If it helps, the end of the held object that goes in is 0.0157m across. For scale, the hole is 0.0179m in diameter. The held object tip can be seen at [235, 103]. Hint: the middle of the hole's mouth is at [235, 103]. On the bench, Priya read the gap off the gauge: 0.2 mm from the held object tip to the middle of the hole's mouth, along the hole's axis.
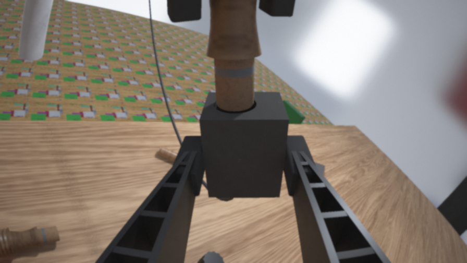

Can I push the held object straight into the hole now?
Yes. It's lined up and straight, so push it straight in.

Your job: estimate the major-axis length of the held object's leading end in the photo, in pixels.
35 px

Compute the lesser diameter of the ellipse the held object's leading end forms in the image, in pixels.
15 px

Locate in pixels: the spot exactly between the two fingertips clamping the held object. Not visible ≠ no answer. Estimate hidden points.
[232, 13]

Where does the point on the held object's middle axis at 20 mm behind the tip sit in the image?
[234, 56]

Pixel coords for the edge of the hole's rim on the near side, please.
[235, 113]

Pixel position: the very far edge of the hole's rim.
[235, 95]

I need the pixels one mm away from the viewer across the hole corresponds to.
1.0

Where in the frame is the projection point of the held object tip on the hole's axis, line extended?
[235, 103]

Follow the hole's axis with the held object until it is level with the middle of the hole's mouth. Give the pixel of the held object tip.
[235, 103]
